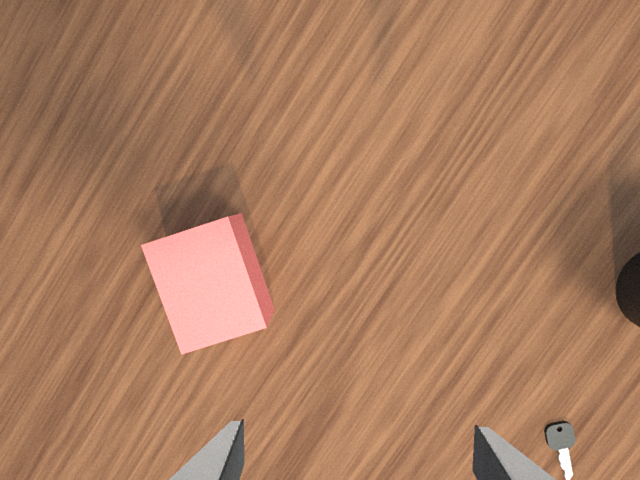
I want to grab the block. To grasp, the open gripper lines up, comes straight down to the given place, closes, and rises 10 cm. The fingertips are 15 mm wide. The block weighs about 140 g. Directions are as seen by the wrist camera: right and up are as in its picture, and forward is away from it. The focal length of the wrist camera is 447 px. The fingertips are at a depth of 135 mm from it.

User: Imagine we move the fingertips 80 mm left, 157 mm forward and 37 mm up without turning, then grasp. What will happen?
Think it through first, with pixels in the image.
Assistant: Open fingertips: [162, 277] and [268, 279]
Their height above the table: 15 mm
Way in: clear.
The fingers overlap it by 26 mm from their tips.
Width at the pads: 62 mm
Once gripped, the pads press on it about 20° from head-on.
Weight: about 140 g
Center of mass: [213, 280], 0 mm horizontally from the middle of where it's gripped
The pads can hold that.
Answer: It's held firmly, and lifts cleanly.

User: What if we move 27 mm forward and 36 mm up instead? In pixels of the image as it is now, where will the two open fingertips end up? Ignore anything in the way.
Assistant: [256, 309] and [447, 312]

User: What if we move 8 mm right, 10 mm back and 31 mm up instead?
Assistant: [268, 346] and [515, 351]

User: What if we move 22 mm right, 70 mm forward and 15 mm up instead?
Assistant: [317, 341] and [468, 344]
